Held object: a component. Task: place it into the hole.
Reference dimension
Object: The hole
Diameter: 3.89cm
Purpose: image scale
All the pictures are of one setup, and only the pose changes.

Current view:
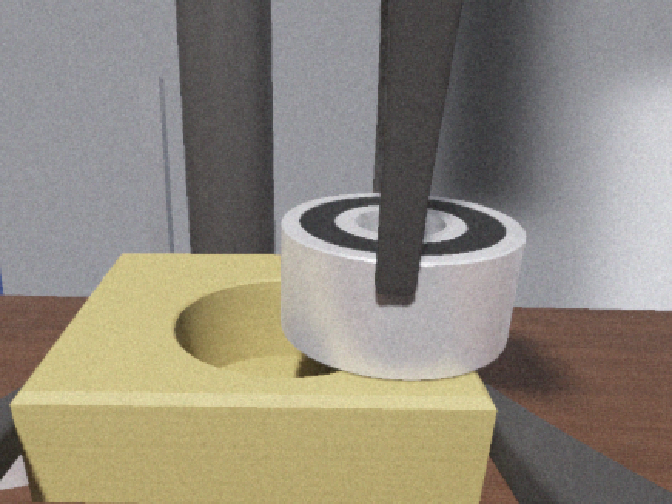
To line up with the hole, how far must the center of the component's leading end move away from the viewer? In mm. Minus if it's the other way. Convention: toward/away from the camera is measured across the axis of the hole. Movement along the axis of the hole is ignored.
+0.3

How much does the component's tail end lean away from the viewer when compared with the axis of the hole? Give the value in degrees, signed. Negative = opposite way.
0.0
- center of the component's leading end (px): (390, 322)
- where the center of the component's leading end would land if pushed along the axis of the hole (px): (390, 325)

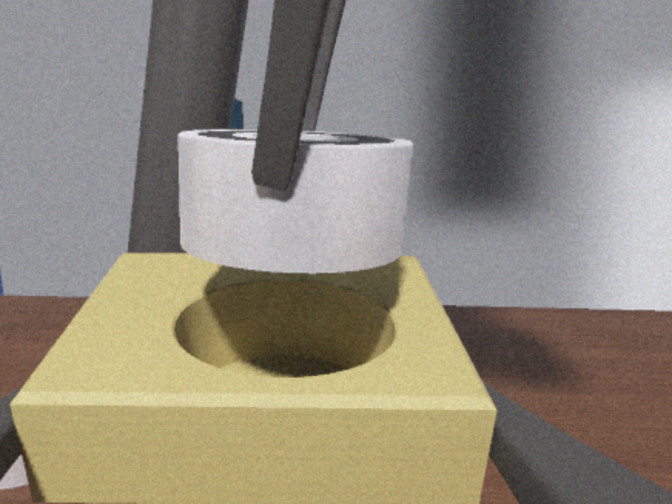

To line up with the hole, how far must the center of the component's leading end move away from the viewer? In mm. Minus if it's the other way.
-5.1

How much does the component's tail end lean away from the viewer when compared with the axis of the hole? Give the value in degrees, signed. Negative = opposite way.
+5.8
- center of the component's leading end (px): (291, 243)
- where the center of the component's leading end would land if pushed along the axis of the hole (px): (290, 308)

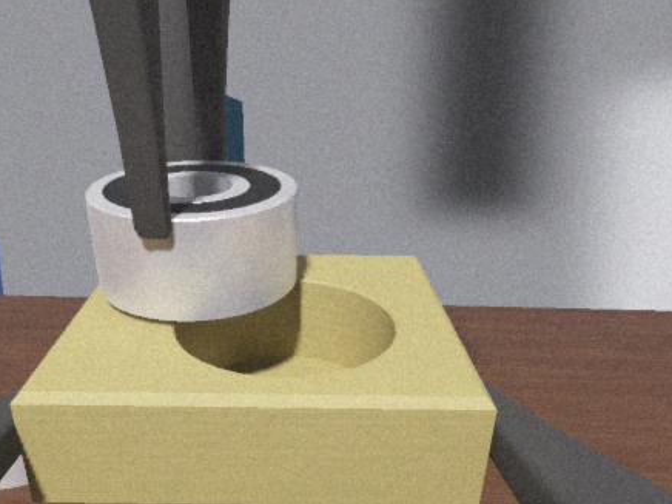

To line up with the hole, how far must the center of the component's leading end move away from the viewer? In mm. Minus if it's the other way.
-16.5

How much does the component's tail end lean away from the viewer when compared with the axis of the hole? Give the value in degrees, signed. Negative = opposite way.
-2.4
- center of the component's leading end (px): (199, 275)
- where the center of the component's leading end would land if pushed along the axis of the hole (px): (200, 286)

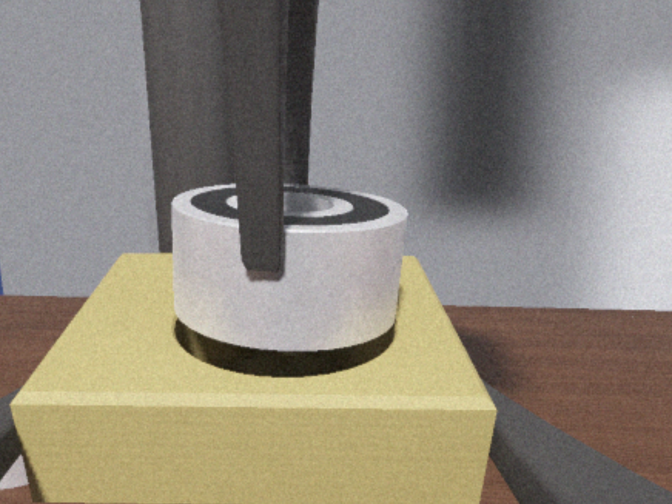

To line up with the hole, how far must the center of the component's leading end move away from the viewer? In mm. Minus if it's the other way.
-0.1

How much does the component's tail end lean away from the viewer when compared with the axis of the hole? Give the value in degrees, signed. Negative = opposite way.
+4.0
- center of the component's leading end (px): (285, 305)
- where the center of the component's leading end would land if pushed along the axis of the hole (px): (284, 319)

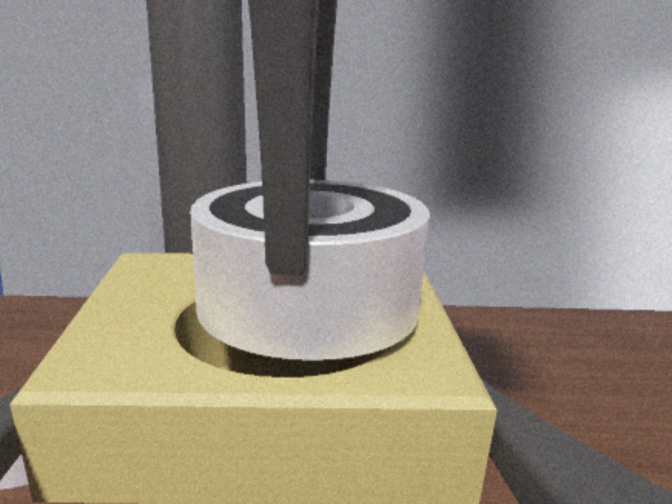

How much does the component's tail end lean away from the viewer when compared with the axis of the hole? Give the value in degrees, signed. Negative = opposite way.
+0.3
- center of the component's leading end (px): (306, 306)
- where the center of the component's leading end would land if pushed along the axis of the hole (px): (306, 320)

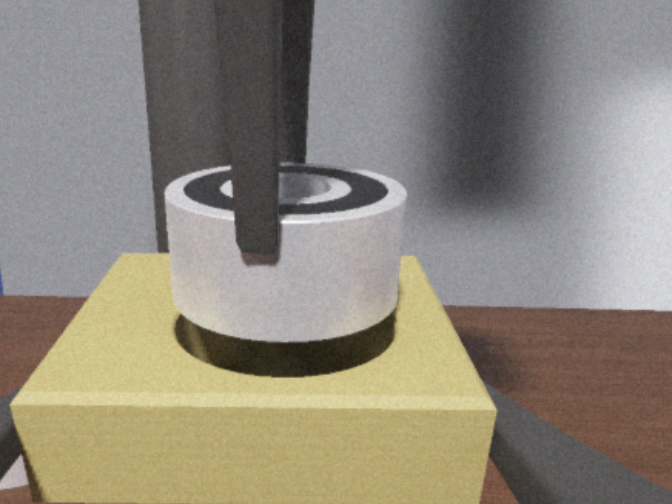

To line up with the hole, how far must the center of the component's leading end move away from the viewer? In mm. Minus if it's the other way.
0.0

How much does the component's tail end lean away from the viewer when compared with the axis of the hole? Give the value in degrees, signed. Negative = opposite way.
0.0
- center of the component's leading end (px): (285, 290)
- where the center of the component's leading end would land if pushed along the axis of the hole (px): (284, 320)

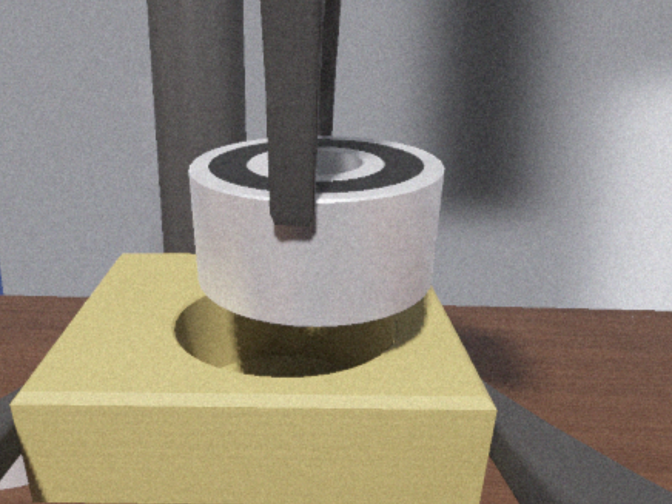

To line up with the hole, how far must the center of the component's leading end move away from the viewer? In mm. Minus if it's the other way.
+2.2

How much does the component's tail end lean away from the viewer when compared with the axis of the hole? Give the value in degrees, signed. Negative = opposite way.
-2.7
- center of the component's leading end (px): (314, 270)
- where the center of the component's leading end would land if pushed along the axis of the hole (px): (312, 325)

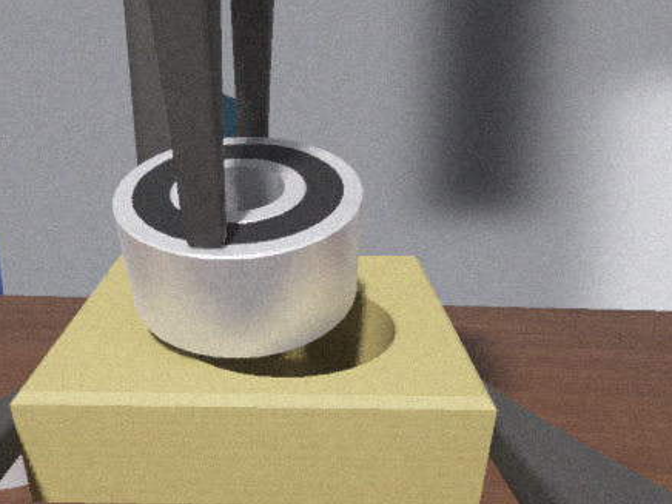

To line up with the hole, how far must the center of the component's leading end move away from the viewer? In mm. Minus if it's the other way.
-0.9

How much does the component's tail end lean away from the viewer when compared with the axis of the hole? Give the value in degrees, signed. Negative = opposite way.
-14.0
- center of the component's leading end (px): (245, 282)
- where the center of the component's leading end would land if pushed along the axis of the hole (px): (246, 318)
